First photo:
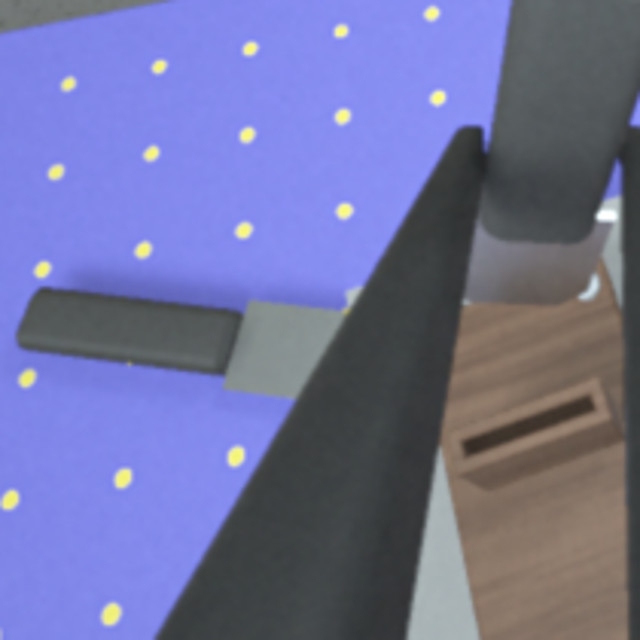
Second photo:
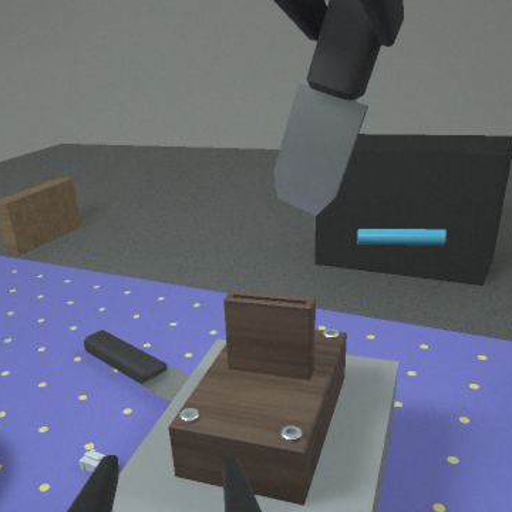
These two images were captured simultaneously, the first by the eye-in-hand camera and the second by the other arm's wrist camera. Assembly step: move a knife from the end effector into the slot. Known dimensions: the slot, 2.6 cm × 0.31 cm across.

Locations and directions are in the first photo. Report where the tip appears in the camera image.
(513, 302)
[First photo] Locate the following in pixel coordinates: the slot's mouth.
(528, 425)
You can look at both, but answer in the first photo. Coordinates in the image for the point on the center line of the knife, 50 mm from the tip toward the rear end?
(547, 168)
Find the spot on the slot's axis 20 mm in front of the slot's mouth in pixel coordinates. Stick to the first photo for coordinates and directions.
(509, 407)
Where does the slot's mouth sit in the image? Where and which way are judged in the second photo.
(269, 298)
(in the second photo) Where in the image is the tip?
(296, 206)
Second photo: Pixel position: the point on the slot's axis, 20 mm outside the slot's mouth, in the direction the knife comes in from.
(267, 243)
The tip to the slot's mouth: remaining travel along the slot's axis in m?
0.0282 m
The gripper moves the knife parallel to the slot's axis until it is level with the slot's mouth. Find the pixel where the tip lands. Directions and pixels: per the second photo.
(296, 283)
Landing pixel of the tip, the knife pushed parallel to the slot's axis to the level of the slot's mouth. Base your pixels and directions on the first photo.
(539, 337)
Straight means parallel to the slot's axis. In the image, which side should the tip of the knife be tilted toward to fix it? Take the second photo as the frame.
Right
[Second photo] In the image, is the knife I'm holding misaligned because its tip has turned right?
No
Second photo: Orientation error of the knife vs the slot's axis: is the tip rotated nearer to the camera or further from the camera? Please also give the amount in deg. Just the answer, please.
further, 2°
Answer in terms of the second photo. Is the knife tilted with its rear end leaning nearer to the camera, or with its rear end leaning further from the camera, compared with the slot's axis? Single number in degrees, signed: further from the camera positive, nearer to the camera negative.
-2
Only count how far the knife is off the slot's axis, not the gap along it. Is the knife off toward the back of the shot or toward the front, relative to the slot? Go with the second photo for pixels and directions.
Toward the back
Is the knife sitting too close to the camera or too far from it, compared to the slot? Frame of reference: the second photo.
Too far
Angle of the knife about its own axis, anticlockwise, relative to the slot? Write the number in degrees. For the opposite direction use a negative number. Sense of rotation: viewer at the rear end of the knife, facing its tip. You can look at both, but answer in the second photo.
-17
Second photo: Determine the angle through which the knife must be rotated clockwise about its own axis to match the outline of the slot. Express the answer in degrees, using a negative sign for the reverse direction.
-17
